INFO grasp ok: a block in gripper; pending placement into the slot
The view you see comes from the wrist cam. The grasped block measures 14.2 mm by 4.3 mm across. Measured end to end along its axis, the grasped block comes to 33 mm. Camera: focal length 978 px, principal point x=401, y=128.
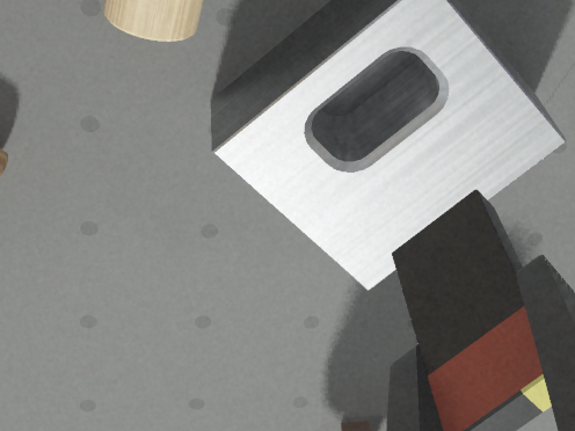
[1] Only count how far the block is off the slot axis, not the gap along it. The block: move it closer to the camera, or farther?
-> Farther
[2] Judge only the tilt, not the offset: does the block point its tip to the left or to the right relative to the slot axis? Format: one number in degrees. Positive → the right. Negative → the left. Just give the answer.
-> 0
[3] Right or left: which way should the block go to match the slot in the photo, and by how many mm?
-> Left, 3.1 mm
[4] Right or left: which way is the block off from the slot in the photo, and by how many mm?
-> Right, 3.1 mm
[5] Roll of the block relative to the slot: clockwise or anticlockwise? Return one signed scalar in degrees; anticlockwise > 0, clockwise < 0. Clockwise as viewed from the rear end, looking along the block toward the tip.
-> 0
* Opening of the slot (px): x=376, y=111
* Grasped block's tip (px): x=442, y=229
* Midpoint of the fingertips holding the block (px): x=479, y=321
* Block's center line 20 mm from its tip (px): x=480, y=330
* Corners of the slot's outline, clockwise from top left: x=301, y=128, x=406, y=44, x=451, y=94, x=348, y=174
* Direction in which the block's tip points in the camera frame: [-0.18, -0.47, 0.86]
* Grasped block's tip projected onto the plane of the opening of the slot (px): x=392, y=98
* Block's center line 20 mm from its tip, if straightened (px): x=480, y=330
